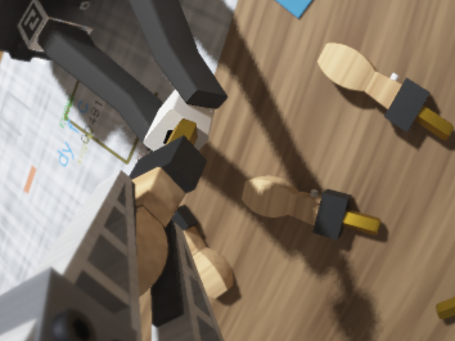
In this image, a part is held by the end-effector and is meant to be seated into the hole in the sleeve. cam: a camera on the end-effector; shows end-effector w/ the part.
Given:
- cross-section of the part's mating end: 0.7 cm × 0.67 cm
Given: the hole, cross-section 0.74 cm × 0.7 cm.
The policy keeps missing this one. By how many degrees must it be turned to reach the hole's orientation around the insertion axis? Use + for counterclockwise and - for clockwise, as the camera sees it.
14°

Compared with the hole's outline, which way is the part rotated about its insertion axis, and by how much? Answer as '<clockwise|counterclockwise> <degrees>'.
clockwise 14

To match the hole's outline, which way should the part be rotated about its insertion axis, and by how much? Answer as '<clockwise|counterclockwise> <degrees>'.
counterclockwise 14

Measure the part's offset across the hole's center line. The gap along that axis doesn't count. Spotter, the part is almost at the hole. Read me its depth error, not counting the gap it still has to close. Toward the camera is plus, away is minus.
+6 mm

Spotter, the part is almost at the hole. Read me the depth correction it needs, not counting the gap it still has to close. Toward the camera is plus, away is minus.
-6 mm

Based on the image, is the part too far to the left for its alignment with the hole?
No

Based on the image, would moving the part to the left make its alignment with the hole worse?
No

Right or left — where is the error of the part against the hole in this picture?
Right

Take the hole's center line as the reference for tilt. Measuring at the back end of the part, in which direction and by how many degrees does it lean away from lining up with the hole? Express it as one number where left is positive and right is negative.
+5°

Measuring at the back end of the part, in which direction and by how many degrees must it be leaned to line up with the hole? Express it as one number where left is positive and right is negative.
-5°

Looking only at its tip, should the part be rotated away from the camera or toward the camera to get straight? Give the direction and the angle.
Away from the camera, 14°

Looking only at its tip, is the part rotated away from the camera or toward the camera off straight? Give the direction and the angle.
Toward the camera, 14°
